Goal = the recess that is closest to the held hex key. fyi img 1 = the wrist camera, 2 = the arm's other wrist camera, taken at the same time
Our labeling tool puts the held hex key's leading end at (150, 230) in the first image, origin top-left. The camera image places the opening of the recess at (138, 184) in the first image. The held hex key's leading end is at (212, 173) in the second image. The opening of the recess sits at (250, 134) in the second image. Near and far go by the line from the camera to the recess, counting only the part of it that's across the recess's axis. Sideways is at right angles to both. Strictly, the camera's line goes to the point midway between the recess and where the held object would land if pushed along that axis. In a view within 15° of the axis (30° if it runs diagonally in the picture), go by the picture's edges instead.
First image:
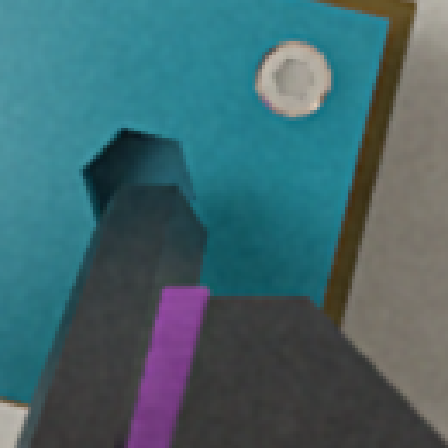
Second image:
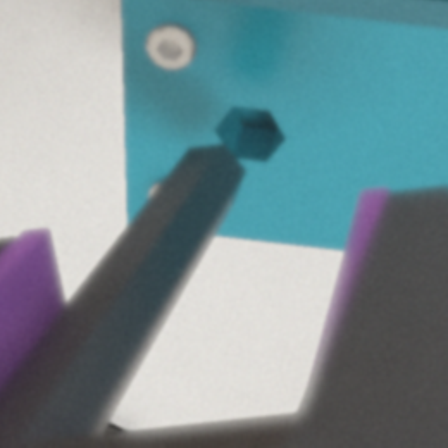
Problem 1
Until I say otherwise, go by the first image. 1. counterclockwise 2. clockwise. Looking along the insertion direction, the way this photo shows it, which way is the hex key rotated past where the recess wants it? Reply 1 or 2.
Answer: 1
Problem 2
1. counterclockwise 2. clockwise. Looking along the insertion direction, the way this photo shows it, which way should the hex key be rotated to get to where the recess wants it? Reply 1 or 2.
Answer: 2
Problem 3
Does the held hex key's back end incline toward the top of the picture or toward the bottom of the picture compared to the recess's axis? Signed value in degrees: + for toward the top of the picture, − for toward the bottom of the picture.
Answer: -16
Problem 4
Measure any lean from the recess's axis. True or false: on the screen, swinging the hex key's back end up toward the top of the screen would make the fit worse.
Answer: False
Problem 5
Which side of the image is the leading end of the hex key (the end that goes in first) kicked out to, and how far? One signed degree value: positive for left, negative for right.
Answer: -3°
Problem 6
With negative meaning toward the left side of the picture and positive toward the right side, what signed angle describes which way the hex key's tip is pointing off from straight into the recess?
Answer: +3°
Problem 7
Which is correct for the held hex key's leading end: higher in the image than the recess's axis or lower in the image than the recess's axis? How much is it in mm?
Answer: Lower, 2 mm
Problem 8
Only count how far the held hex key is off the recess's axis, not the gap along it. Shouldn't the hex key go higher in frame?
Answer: Yes
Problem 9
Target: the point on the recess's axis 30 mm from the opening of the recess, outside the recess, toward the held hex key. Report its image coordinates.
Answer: (111, 205)
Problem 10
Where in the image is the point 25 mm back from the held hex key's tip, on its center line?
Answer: (104, 403)
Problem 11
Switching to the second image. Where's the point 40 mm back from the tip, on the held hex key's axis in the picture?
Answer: (76, 376)
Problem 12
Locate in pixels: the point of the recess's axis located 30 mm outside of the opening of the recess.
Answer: (183, 326)
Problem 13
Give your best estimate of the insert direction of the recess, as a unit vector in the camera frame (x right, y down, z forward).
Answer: [0.04, -0.47, 0.88]
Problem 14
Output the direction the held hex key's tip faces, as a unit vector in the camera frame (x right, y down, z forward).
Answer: [0.02, -0.21, 0.98]
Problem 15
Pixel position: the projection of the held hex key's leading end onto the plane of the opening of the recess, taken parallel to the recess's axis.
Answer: (234, 116)
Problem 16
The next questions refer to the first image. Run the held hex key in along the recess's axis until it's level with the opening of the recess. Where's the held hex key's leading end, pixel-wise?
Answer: (156, 221)
